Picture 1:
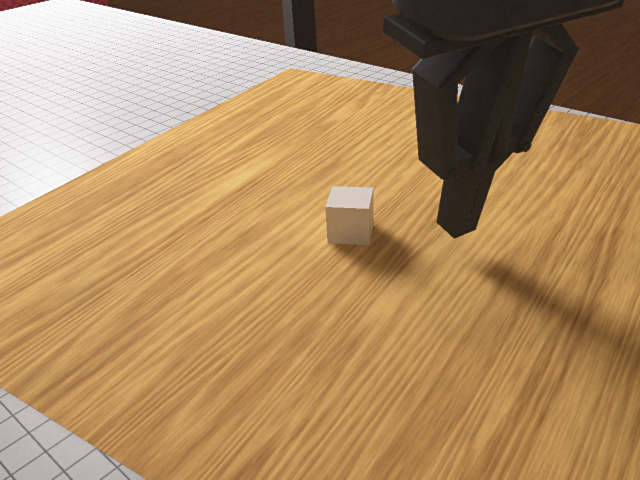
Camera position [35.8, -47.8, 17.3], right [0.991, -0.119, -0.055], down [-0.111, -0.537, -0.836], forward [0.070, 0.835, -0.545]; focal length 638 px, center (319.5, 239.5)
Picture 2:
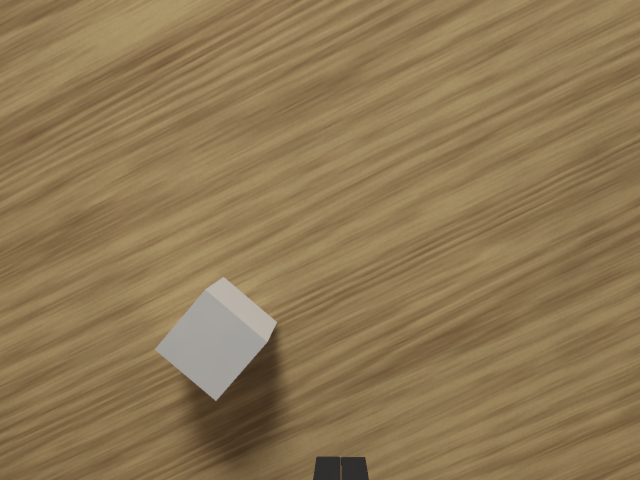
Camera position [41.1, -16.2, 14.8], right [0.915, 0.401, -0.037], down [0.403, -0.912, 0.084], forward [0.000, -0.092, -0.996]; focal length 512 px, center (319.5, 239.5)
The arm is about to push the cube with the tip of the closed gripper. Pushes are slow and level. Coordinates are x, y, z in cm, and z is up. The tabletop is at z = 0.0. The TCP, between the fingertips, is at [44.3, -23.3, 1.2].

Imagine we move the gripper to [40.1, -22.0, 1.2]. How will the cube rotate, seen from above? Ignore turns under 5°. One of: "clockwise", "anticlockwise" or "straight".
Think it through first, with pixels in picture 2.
The push goes from [340, 477] to [218, 376].
In picture 2, it goes mostly left.
The center of mass is at [220, 334].
The push's line passes below the center of mass.
Pushing left, below the center of mass, turns it clockwise.
Answer: clockwise
